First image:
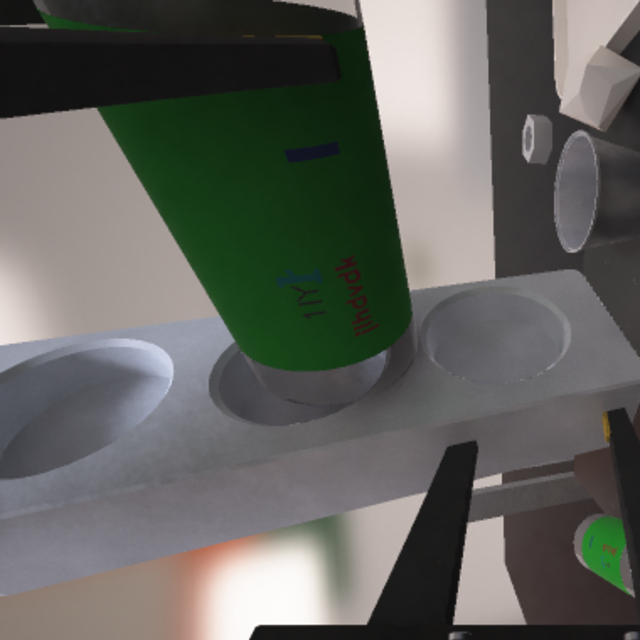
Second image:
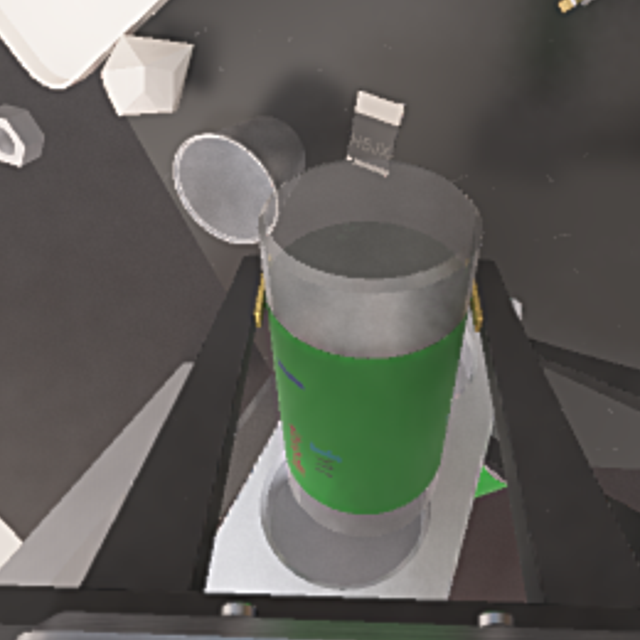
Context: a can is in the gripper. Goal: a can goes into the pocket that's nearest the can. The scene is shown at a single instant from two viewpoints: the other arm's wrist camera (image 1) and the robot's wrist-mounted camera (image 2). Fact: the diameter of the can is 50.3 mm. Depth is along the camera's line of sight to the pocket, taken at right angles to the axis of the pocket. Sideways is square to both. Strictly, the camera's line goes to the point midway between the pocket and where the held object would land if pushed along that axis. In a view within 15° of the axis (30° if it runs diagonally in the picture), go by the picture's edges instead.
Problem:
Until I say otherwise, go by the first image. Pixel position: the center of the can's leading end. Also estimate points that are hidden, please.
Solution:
(341, 354)
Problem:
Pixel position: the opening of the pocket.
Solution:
(304, 360)
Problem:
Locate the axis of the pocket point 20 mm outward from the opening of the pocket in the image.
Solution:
(278, 311)
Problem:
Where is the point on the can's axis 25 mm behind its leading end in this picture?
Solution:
(318, 289)
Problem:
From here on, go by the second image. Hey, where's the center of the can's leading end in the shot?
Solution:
(362, 466)
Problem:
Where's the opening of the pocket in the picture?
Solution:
(345, 498)
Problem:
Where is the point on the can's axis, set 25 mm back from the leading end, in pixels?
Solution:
(363, 422)
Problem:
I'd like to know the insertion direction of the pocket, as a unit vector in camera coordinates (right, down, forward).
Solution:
[0.01, 0.72, 0.69]
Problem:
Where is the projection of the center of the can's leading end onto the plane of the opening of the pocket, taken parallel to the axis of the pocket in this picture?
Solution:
(362, 468)
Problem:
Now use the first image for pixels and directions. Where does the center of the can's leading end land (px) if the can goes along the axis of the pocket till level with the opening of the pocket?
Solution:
(343, 356)
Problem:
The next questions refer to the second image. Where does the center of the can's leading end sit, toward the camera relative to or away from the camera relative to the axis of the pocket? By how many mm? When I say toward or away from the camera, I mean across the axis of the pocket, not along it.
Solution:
10.9 mm away
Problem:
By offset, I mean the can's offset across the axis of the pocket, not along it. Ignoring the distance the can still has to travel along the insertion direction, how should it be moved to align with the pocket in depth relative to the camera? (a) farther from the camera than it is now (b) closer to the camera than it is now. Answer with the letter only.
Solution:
b
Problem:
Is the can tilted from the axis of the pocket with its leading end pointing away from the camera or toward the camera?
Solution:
Toward
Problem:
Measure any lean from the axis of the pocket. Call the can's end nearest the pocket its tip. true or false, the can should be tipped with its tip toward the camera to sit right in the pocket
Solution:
false
